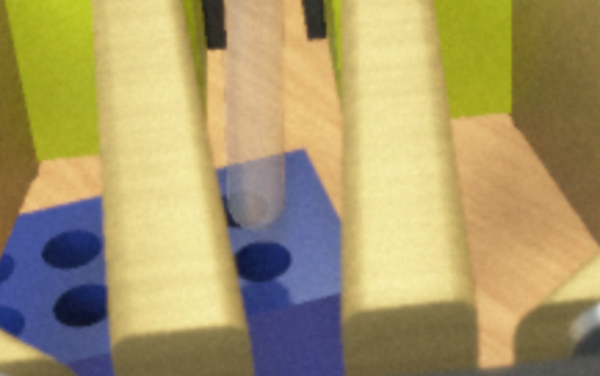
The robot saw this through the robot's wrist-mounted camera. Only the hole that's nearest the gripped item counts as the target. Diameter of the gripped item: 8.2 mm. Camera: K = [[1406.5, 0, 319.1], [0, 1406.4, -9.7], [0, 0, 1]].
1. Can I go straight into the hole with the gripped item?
Not yet. Tilt the gripped item's tail end 3.9° left, pivoting on its tip. Then guide it straight in.
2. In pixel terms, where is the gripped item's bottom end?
(257, 223)
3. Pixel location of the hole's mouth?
(261, 261)
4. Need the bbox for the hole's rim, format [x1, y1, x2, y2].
[230, 241, 291, 281]
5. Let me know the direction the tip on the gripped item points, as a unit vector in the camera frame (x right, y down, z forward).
[0.00, 0.87, 0.49]
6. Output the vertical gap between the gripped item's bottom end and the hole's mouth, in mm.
7 mm
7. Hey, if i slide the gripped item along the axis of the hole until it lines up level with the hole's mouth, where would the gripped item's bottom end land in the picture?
(261, 262)
